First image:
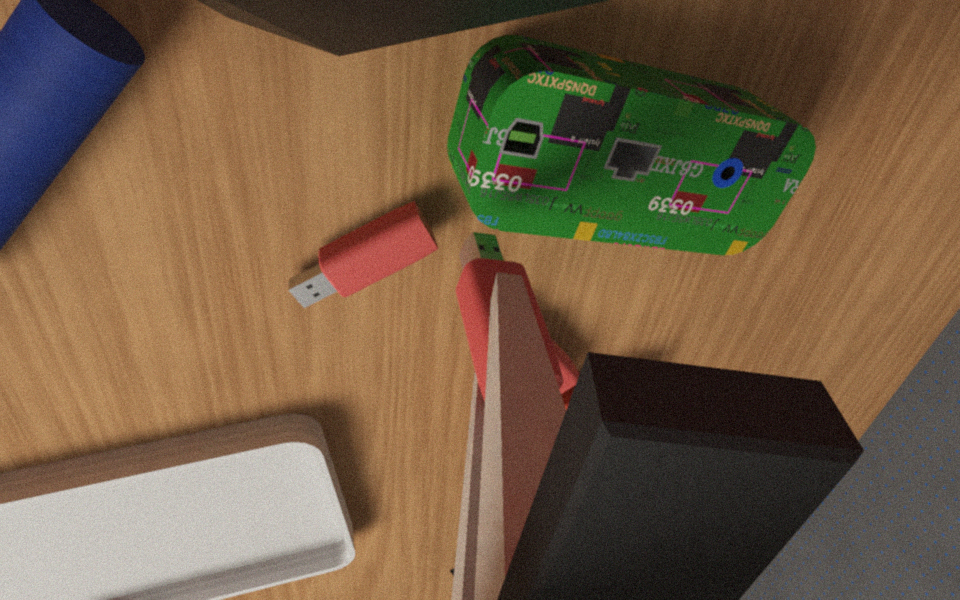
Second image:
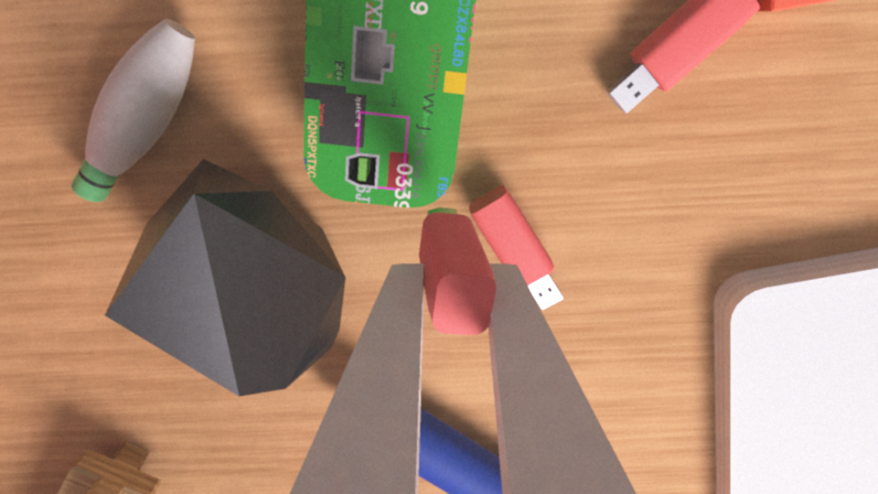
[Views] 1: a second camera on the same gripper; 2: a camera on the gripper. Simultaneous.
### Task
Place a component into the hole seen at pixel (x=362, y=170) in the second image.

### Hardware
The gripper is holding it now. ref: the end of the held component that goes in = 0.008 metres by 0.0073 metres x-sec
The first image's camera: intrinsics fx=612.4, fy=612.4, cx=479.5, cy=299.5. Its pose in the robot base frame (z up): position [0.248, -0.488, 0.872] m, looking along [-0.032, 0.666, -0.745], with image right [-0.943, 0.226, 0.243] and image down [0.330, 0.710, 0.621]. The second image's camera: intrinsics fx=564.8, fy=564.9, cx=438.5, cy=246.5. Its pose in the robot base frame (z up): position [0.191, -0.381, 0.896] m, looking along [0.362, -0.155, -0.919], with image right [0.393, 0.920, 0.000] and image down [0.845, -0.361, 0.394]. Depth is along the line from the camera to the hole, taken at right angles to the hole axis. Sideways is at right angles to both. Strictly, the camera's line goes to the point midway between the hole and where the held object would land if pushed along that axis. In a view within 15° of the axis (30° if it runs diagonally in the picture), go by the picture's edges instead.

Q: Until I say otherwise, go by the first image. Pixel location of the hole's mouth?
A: (523, 138)

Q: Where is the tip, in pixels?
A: (479, 244)

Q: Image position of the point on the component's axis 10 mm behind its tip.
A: (487, 273)

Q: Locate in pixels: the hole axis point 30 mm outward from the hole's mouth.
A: (568, 202)

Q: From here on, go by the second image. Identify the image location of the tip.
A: (440, 221)

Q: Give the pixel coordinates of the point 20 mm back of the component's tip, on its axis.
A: (449, 253)

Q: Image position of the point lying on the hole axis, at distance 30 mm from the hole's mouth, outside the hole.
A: (345, 205)

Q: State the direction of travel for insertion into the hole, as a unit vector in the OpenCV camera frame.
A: [0.00, -0.39, 0.92]

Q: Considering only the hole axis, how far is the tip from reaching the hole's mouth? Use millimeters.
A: 12.4 mm

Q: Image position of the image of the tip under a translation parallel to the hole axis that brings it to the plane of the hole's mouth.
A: (439, 205)

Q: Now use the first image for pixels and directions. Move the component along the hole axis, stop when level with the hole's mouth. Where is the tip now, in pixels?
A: (467, 217)

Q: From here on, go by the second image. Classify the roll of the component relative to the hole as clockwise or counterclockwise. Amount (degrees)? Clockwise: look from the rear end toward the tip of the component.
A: 1° clockwise

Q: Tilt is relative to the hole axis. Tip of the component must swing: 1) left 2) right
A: 2

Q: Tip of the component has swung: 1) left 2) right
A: 1

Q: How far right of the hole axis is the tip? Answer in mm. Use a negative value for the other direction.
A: 23.3

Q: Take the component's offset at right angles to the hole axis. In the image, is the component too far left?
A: No

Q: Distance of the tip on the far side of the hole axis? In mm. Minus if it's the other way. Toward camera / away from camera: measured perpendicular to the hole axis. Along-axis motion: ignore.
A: 5.4

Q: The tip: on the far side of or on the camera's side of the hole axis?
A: far side

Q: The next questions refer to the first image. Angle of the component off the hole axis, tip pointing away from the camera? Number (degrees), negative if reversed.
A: -4

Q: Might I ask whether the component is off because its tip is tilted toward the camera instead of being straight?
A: Yes

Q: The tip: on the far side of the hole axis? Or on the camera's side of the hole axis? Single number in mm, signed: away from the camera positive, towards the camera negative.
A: 11.4

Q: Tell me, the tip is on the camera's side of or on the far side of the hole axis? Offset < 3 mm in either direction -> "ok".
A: far side

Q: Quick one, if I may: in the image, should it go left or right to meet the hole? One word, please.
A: right

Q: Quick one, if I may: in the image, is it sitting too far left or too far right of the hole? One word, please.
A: left

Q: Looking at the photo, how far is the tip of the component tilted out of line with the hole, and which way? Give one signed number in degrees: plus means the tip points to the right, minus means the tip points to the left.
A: 5°
